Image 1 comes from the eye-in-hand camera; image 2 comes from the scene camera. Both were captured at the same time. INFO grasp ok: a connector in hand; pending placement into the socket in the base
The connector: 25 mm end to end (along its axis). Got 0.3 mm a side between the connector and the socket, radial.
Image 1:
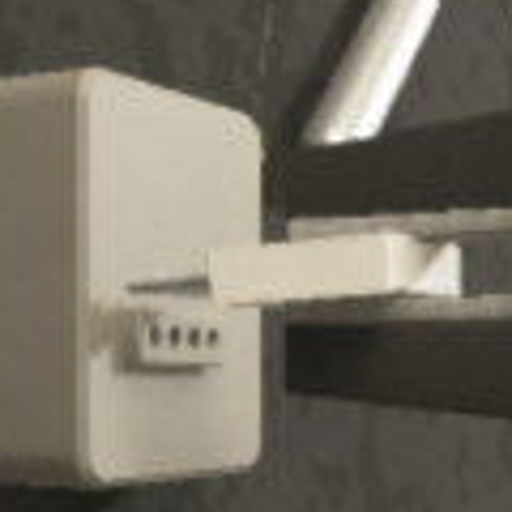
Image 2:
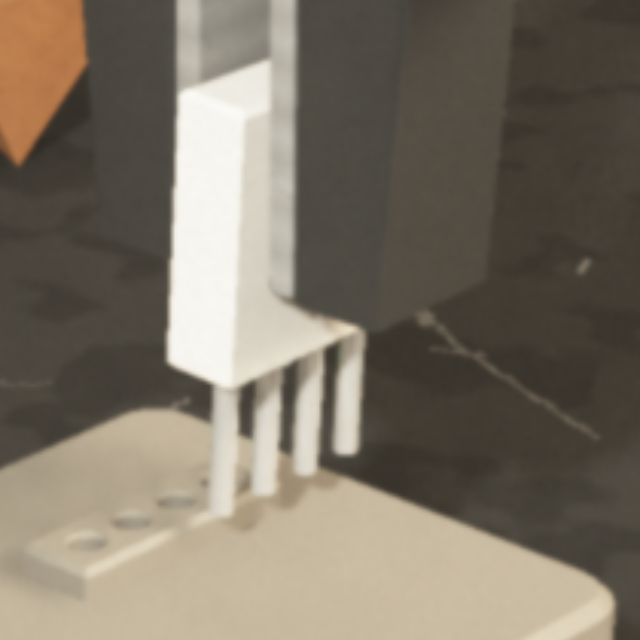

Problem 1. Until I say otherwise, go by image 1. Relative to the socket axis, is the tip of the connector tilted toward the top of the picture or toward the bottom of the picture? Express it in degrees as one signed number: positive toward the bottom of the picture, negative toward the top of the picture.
2

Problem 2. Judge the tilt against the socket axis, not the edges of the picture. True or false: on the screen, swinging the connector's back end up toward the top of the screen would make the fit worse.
True

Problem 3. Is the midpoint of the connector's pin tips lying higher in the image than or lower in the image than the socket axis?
Higher

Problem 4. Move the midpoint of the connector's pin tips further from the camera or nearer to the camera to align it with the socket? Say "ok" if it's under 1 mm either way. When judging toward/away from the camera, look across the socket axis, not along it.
Further

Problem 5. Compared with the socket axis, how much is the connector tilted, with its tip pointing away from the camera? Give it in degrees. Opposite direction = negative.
0

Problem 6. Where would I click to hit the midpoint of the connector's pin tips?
(162, 289)

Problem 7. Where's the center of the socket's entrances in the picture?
(185, 338)

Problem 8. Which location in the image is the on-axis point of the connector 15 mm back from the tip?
(314, 276)

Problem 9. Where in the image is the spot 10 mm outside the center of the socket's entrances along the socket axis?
(281, 337)

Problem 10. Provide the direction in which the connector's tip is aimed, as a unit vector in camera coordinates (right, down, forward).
[-0.86, 0.04, 0.51]

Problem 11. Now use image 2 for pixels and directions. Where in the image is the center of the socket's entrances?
(153, 510)

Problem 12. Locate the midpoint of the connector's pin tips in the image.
(283, 479)

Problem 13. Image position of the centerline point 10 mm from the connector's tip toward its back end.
(292, 318)

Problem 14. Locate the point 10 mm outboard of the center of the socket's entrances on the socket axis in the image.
(155, 345)

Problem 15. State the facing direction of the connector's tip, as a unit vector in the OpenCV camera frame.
[-0.09, 0.94, 0.34]

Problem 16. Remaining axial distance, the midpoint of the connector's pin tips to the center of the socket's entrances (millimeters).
1 mm

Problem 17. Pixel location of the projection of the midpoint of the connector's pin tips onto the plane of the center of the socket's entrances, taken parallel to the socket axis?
(283, 498)

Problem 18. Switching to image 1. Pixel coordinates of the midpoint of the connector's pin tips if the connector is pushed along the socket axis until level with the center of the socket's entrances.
(151, 289)
